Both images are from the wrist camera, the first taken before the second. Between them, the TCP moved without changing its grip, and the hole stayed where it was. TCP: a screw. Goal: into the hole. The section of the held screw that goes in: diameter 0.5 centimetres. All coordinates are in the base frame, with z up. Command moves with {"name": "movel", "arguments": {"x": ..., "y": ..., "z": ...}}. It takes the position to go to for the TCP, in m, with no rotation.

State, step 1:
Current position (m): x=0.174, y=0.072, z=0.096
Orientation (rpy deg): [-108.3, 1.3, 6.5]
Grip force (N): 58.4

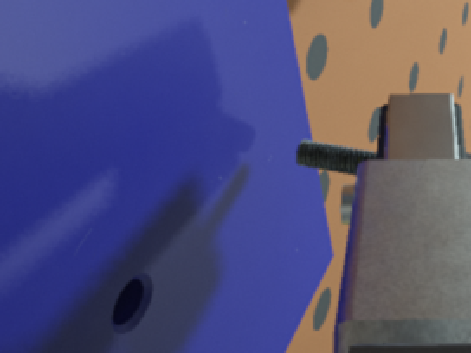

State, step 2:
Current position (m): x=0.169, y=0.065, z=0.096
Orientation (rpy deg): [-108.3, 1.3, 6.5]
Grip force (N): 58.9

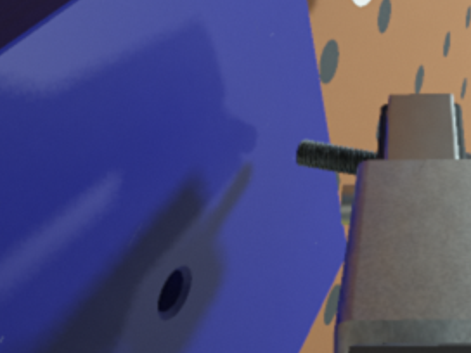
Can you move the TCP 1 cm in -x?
{"name": "movel", "arguments": {"x": 0.159, "y": 0.065, "z": 0.096}}
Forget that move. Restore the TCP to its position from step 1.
{"name": "movel", "arguments": {"x": 0.174, "y": 0.072, "z": 0.096}}
